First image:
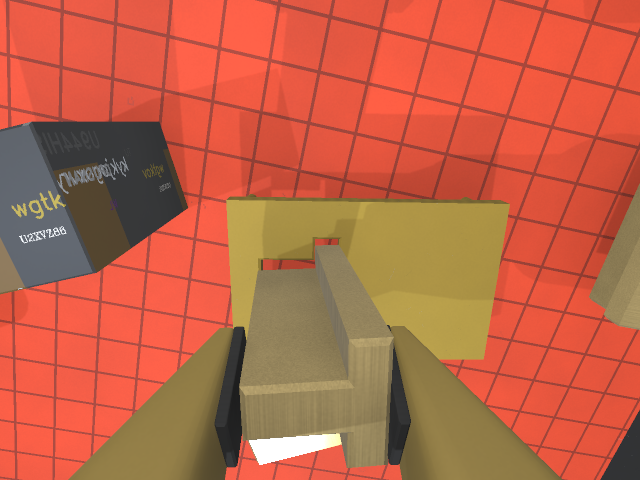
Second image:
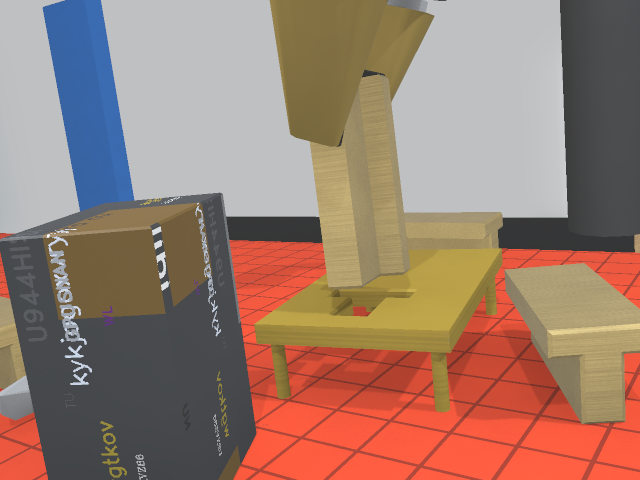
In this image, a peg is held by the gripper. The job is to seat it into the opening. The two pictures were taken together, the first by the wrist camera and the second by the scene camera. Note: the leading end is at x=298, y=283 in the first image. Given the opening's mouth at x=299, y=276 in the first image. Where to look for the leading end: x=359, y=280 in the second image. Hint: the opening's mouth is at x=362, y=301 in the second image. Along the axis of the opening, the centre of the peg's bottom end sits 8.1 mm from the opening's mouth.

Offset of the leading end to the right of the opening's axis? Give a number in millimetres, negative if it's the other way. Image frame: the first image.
-0.1

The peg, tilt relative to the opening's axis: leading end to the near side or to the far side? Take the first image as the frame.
Far side

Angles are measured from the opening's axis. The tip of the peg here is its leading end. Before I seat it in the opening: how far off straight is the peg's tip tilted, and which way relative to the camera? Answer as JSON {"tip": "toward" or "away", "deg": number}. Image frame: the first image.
{"tip": "away", "deg": 3}
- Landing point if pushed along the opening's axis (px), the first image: x=299, y=275
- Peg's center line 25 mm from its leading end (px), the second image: x=351, y=215
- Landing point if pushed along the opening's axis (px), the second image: x=361, y=301
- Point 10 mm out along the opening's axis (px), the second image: x=360, y=276
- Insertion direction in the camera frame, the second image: [0.11, 0.97, 0.20]
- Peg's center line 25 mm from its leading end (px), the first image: x=302, y=310
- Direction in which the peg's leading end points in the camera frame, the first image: [-0.10, -0.25, 0.96]

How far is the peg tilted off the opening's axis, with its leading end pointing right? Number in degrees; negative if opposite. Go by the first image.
-4

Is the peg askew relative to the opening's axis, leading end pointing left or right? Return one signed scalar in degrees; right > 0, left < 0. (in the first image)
-4

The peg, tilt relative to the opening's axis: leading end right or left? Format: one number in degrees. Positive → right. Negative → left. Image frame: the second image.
1
